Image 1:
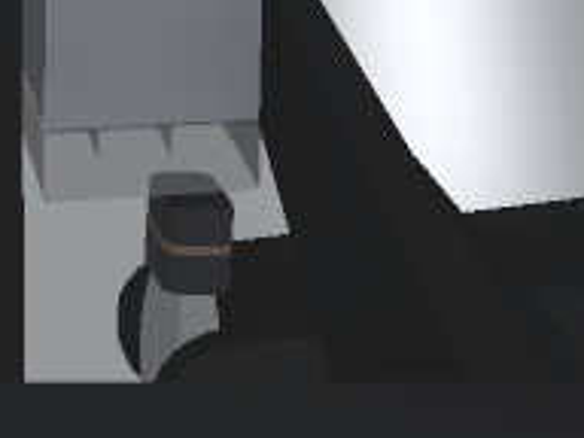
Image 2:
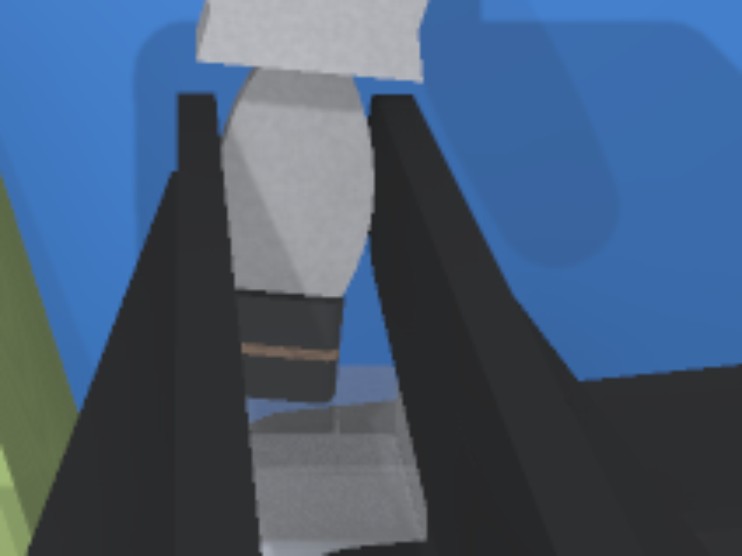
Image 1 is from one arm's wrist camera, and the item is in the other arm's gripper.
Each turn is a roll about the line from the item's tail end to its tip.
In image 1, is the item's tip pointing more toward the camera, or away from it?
toward
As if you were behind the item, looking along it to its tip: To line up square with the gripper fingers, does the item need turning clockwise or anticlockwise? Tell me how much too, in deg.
anticlockwise, 1°
